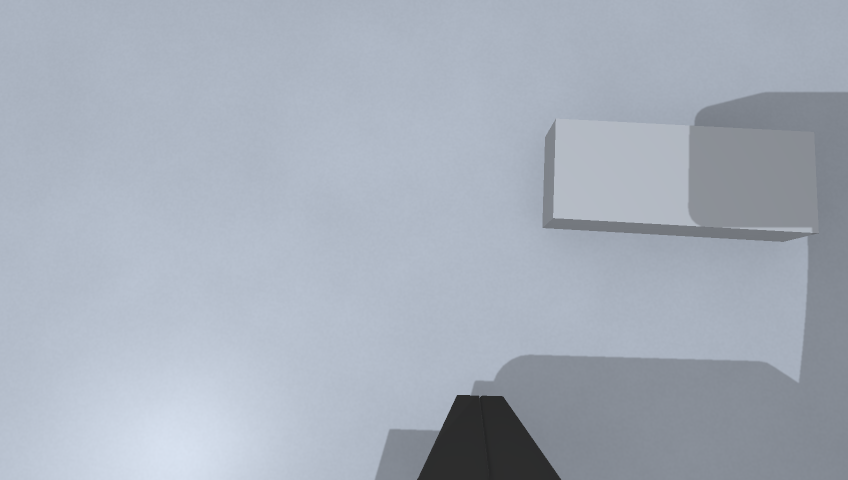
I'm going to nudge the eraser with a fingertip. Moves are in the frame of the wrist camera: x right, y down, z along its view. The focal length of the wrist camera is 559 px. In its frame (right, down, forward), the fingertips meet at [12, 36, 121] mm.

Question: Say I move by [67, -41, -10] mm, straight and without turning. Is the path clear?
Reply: Yes
